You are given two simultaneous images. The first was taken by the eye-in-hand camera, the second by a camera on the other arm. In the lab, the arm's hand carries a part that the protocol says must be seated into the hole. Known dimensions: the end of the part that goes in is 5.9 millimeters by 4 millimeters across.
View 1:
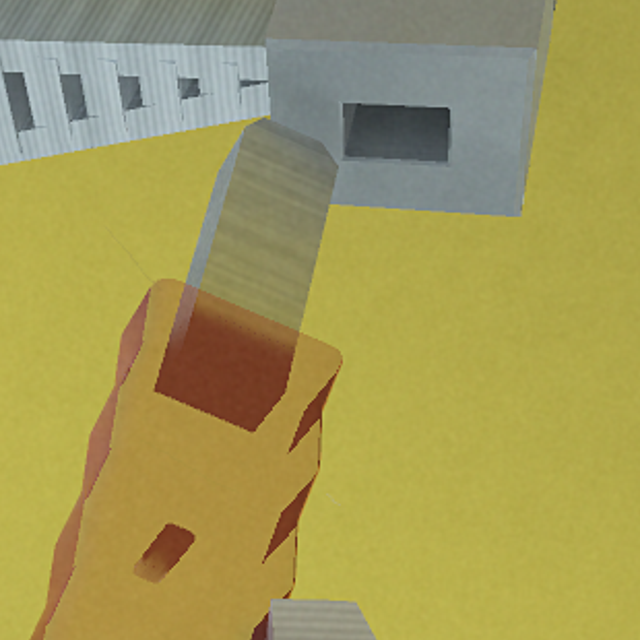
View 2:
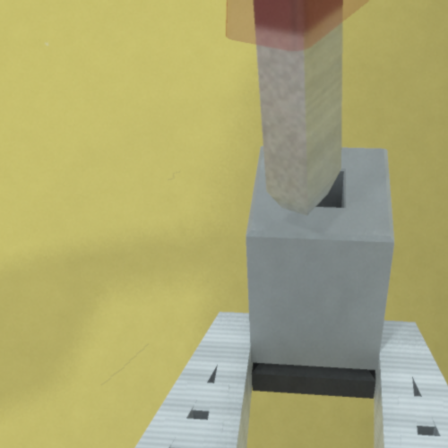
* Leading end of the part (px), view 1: (284, 144)
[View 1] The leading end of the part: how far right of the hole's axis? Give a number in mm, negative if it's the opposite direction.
-6
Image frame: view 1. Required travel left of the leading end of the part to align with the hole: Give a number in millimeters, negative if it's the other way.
-6
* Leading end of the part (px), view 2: (305, 200)
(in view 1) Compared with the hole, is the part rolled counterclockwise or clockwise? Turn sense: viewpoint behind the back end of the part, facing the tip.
Clockwise
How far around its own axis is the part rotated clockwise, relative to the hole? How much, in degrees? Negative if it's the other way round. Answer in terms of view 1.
27
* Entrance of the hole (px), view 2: (321, 186)
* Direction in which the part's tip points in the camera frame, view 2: [0.09, 0.77, 0.64]
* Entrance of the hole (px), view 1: (395, 134)
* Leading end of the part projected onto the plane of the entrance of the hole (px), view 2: (304, 224)
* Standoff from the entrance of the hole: 3 mm
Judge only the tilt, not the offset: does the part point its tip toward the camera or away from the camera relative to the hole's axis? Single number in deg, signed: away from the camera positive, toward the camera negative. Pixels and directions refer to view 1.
3
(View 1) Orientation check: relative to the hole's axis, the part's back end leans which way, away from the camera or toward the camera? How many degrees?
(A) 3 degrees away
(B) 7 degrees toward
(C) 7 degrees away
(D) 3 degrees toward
D
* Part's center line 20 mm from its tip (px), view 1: (216, 399)
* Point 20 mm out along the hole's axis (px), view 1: (335, 398)
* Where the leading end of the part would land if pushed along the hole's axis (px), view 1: (292, 112)
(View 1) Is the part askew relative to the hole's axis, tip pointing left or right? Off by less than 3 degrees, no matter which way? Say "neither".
neither
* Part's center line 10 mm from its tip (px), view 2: (301, 96)
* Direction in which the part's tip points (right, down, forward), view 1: [0.29, -0.79, 0.54]
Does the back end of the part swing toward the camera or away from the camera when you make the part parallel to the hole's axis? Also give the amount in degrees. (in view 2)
1 degree toward
